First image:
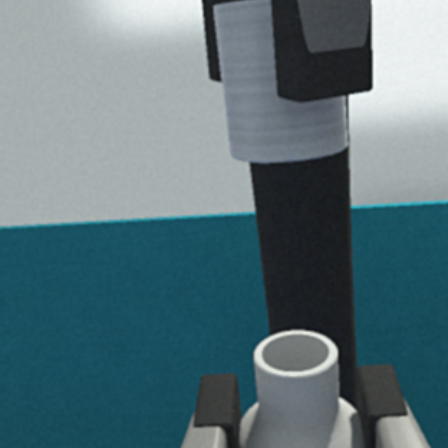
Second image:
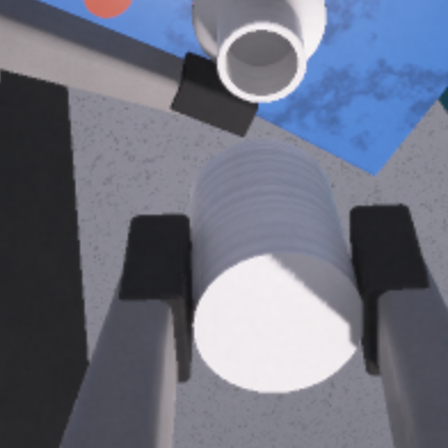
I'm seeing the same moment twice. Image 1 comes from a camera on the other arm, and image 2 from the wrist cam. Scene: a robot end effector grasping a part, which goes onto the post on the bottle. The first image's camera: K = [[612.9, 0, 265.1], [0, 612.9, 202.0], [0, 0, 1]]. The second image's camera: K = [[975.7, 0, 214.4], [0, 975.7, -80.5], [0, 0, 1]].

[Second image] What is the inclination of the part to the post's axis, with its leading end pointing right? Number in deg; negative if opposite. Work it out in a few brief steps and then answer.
Leading end at [260, 200]
30 mm back along its center line: [278, 320]
If it were straight, that would be at [265, 320]
The difference has a component of 13.4 px right
At about 6.7 px/mm, that's 13.4 / 6.7 = 2.0 mm
Its rear end leans asin(2.0 / 30) = 4° that way, so its leading end points left
Final answer: -4

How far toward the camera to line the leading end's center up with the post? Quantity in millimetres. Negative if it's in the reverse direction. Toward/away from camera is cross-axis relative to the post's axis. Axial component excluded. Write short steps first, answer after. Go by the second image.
The second image: leading end at [260, 200], post at [261, 63]
The first image: leading end at [288, 149], post at [295, 352]
Let g be the gap along the axis, d the offset away from the second image's camera, and s the offset to the right in the second image
s ≈ -1.6 mm
In the second image it looks 24.2 mm out along the axis: 0.46 g + 0.89 d + 0.01 s = 24.2
In the first image it looks 42.5 mm out along the axis: 0.84 g + 0.24 d + 0.49 s = 42.5
Solving: g = 51.3 mm, d = 0.7 mm
Final answer: 0.7

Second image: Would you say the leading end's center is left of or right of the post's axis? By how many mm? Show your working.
Leading end at [260, 200], post at [261, 63]
Gap along the axis ≈ 51.2 mm
Pushed straight on, it lands at [254, 67]
Its miss has a component of 7.0 px left
Scale that way ≈ 4.39 px/mm
Offset = 7.0 / 4.39 = 1.6 mm
Final answer: Left, 1.6 mm

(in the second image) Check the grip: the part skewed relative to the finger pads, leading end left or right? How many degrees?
Left, 4°
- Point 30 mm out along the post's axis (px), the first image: [287, 239]
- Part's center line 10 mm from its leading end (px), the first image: [284, 103]
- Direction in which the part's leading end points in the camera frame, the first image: [0.09, 0.96, 0.26]
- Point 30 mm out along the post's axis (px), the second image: [265, 133]
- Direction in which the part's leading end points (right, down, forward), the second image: [-0.05, -0.33, 0.94]
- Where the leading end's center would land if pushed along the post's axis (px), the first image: [301, 354]
